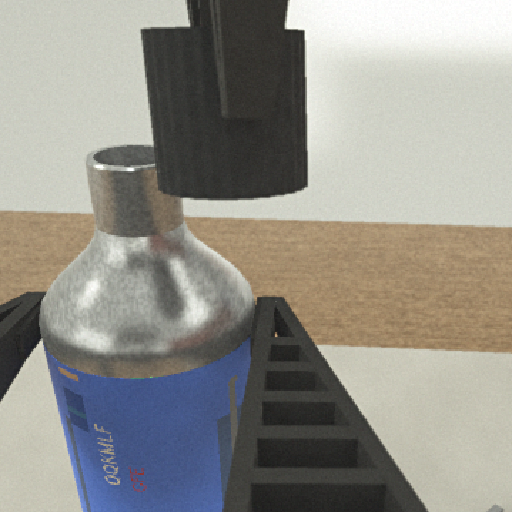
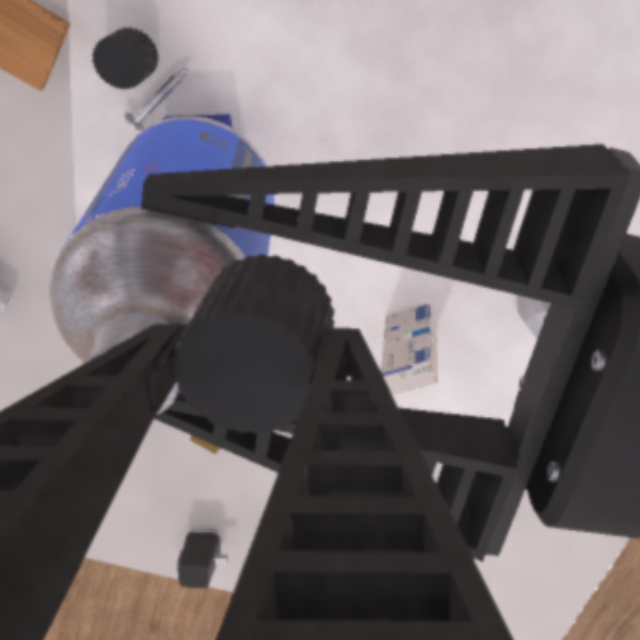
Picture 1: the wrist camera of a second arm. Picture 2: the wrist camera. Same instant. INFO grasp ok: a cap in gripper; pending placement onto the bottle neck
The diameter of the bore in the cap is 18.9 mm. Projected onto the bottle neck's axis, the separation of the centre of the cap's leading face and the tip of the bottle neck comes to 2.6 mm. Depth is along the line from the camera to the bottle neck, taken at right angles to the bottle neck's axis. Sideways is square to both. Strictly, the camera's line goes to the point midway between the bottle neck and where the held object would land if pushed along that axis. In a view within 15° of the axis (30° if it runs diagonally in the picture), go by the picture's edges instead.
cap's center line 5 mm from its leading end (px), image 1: (232, 154)
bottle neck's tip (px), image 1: (132, 155)
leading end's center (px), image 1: (234, 185)
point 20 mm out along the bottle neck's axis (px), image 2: (110, 442)
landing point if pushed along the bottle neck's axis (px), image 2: (272, 305)
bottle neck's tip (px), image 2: (131, 383)
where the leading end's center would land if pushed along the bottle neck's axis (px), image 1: (235, 200)
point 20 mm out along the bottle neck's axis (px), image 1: (117, 44)
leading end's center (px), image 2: (271, 312)

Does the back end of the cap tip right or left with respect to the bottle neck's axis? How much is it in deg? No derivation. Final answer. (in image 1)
left, 1 degree

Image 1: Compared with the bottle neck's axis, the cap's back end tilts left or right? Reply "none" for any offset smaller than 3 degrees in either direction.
none

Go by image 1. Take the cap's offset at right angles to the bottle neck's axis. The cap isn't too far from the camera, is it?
No, it isn't.

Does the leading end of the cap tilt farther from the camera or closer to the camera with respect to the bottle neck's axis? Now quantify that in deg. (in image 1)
closer, 8 degrees

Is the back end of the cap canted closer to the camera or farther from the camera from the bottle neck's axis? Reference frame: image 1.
farther

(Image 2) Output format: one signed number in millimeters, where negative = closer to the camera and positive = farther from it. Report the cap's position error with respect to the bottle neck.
-24.4

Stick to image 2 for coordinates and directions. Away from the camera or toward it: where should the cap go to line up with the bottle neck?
Away from it
